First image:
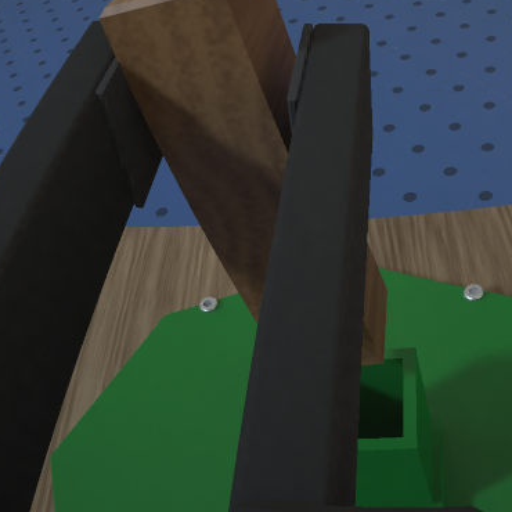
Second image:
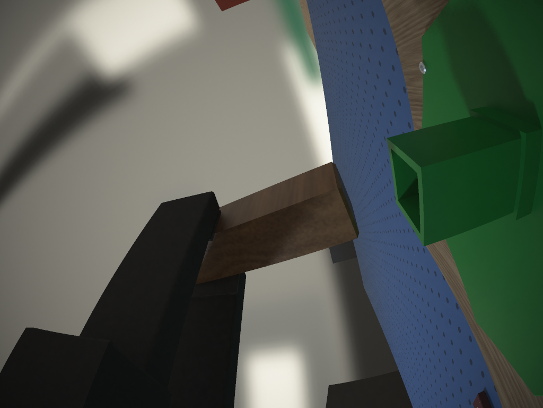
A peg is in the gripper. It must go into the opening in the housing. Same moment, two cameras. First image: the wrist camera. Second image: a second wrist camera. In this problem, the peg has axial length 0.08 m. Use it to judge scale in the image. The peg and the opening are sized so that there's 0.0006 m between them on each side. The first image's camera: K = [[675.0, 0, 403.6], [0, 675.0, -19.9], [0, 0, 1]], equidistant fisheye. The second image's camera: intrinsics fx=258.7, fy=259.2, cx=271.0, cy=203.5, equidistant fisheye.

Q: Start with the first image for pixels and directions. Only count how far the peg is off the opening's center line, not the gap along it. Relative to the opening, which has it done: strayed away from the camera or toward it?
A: away
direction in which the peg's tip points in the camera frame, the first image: [0.25, 0.90, 0.36]
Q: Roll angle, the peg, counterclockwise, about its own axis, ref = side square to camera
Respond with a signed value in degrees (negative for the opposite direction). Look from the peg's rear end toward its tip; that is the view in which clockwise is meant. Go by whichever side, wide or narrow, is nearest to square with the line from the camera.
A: -25.4
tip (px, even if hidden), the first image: x=340, y=333
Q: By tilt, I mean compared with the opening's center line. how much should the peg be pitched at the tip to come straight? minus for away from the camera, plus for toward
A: -6.0°
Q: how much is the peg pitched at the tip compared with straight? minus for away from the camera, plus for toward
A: +6.0°
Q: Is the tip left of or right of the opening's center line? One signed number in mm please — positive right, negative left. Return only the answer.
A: 1.7
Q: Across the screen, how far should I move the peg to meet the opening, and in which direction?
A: 1.7 mm to the left
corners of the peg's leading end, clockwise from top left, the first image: x=305, y=306, x=383, y=297, x=380, y=362, x=295, y=370
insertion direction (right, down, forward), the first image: [0.12, 0.90, 0.43]
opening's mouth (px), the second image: x=406, y=189
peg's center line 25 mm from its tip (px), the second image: x=278, y=222
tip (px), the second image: x=347, y=197
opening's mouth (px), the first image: x=355, y=398
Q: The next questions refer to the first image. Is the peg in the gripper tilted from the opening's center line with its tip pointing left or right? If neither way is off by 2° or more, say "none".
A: right
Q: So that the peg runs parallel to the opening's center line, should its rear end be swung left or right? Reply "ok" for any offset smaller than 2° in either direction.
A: right
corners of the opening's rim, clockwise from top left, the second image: x=390, y=148, x=417, y=173, x=420, y=233, x=398, y=200
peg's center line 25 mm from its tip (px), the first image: x=298, y=249
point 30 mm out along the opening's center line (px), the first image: x=327, y=321
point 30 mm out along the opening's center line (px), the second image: x=315, y=215
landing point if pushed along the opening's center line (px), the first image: x=356, y=379
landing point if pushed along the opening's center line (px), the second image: x=400, y=182
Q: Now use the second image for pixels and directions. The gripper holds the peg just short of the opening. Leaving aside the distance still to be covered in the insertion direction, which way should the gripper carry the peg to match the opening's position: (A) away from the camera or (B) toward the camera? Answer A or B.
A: B
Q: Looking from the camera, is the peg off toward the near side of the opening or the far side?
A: Far side
